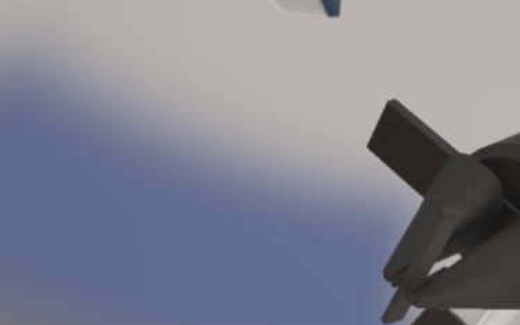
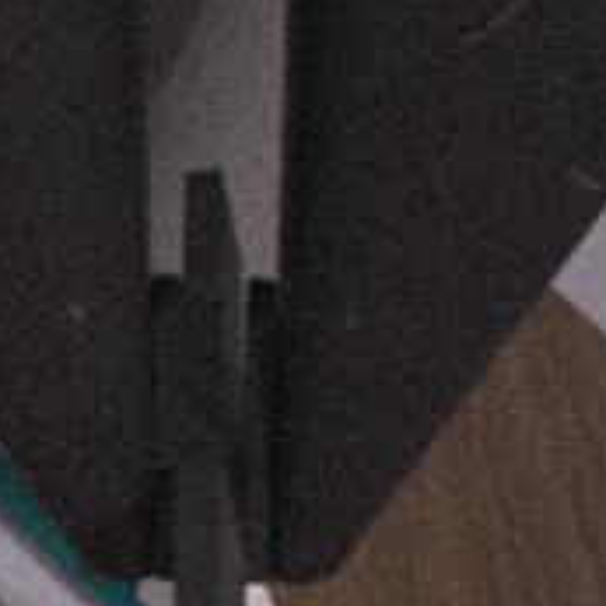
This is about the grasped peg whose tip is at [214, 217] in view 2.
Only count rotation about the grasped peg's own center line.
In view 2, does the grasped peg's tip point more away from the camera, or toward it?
Away

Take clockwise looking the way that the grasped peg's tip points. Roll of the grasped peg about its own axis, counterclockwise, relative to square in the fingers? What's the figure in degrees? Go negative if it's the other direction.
13
